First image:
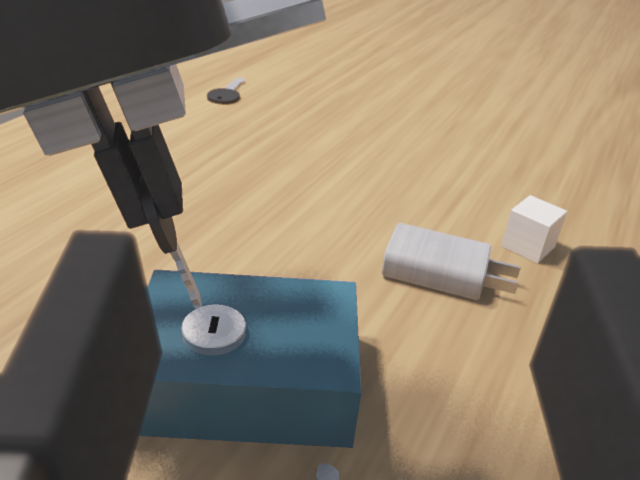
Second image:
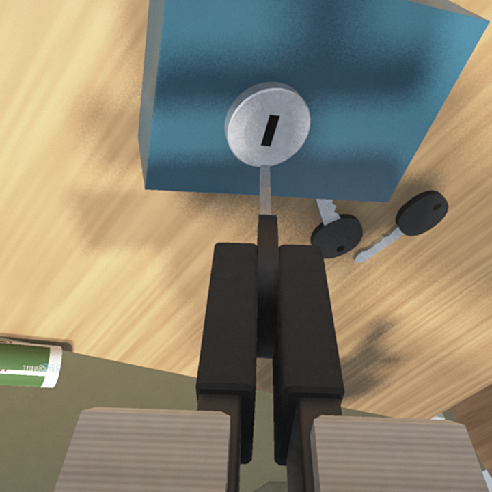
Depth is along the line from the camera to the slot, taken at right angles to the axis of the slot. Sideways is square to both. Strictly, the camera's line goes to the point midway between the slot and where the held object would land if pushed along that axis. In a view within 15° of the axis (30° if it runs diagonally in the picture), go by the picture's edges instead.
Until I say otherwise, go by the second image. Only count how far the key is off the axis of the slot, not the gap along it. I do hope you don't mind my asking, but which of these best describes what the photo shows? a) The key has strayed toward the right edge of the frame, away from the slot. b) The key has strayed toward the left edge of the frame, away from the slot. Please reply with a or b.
b
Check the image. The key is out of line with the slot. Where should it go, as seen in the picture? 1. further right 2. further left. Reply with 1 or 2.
1
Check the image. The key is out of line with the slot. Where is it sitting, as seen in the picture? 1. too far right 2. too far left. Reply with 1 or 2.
2
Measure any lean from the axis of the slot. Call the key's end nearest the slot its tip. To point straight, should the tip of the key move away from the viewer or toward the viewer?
toward
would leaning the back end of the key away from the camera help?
yes
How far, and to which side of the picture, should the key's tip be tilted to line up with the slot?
12.5° to the left
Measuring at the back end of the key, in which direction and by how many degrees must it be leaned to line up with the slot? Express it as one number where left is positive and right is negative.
-12.5°
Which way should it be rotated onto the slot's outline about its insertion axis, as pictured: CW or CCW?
CW
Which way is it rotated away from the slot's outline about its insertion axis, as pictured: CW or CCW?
CCW
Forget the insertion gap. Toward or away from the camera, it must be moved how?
Toward the camera
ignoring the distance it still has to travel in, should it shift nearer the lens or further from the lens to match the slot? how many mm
nearer the lens, 1 mm
